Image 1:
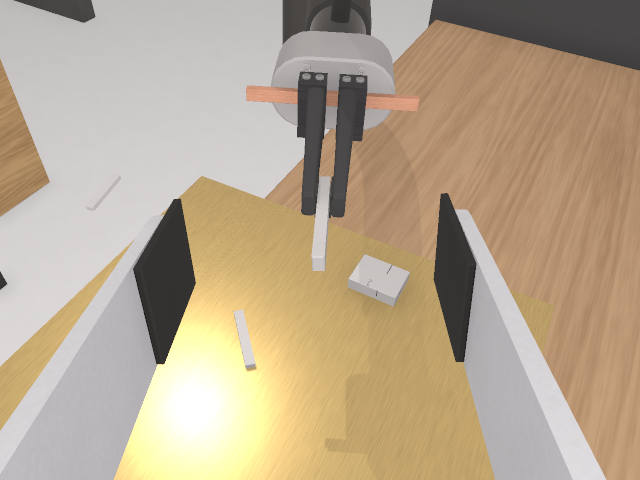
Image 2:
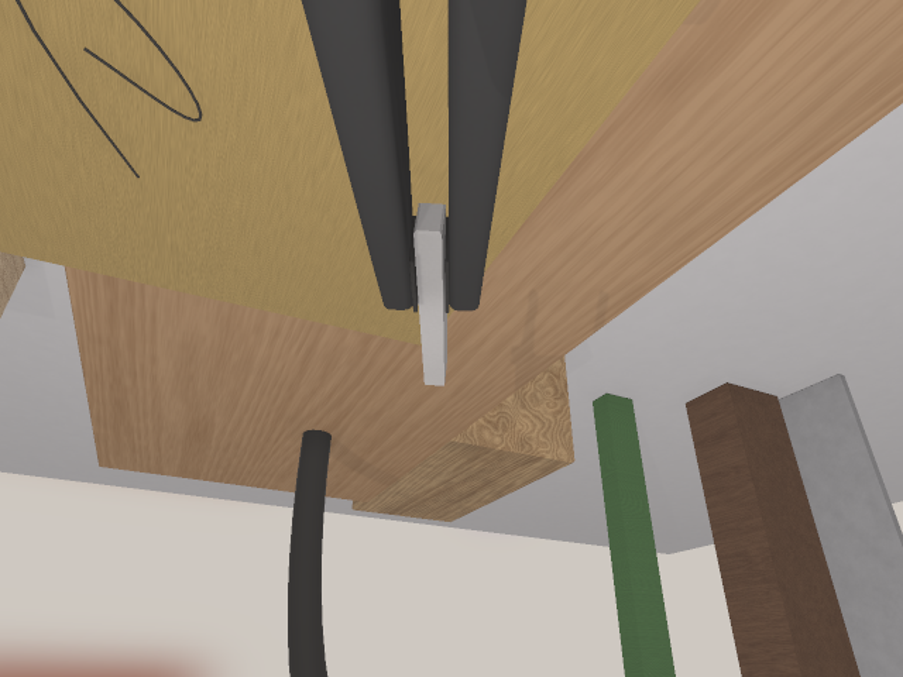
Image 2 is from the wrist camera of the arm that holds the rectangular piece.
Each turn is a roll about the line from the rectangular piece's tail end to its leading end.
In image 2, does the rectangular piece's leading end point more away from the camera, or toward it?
away
